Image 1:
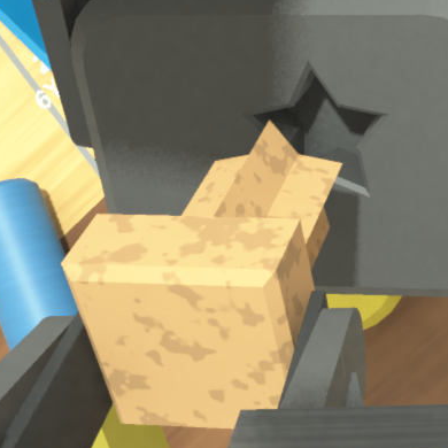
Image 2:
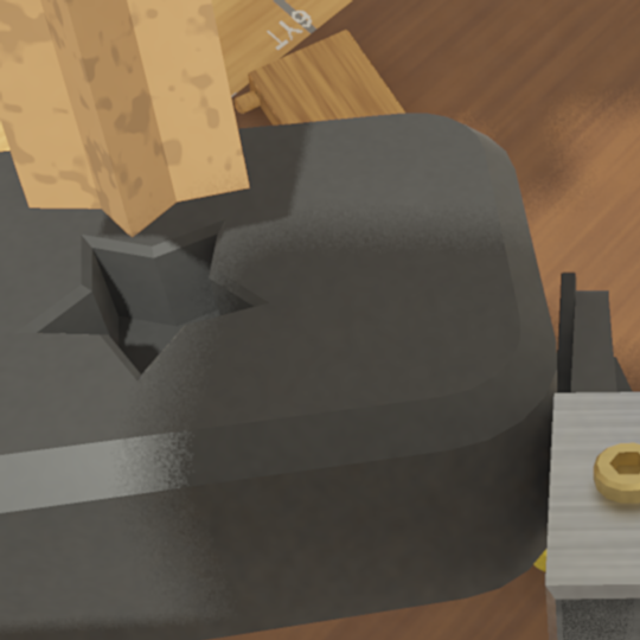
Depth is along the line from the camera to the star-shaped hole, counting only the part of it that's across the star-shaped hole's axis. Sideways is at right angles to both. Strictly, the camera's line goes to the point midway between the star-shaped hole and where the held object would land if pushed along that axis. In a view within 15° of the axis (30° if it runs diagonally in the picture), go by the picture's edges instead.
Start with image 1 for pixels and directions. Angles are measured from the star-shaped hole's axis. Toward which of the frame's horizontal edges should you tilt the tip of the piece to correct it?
Toward the bottom edge

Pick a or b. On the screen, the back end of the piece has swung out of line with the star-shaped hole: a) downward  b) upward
a

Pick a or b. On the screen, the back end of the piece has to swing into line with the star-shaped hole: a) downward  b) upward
b

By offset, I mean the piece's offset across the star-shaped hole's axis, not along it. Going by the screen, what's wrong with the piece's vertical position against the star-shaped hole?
It's low

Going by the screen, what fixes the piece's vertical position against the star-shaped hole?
Bring it higher

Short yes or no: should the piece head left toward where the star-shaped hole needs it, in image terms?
No

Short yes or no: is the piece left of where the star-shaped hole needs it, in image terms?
Yes
